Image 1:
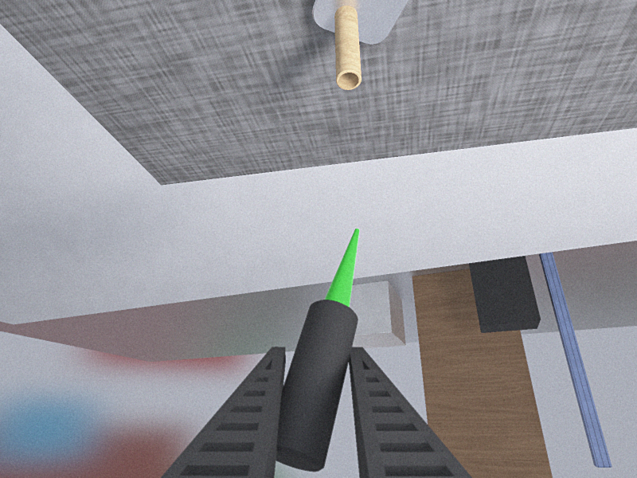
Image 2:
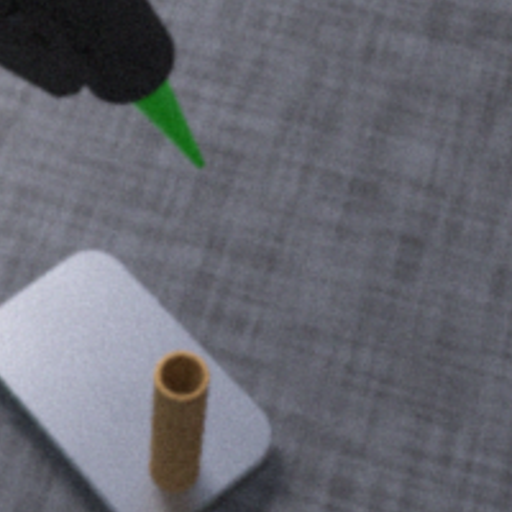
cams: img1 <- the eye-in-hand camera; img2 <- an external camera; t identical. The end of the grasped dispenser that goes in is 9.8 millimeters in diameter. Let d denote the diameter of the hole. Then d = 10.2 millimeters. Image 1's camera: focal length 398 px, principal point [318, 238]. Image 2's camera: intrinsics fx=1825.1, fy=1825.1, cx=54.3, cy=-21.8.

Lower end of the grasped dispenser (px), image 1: [357, 230]
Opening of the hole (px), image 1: [348, 80]
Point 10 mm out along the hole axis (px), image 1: [349, 95]
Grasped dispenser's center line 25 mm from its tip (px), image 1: [343, 278]
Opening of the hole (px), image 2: [182, 375]
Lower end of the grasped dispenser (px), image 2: [200, 164]
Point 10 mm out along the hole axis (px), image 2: [183, 353]
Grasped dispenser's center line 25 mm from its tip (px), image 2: [158, 103]
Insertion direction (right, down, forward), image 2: [0.01, 0.64, 0.77]
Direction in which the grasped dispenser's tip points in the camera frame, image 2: [0.37, 0.52, 0.77]
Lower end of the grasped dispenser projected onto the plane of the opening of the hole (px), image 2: [182, 371]
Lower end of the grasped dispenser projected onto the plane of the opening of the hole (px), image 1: [350, 80]
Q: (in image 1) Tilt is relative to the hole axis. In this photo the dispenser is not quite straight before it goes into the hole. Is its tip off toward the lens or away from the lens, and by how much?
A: Away from the lens, 17°
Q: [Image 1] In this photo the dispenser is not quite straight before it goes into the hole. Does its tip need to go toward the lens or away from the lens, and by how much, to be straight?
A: Toward the lens, 17°
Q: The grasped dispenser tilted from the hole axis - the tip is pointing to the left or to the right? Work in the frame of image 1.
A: Right
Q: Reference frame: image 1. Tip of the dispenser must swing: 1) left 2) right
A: 1
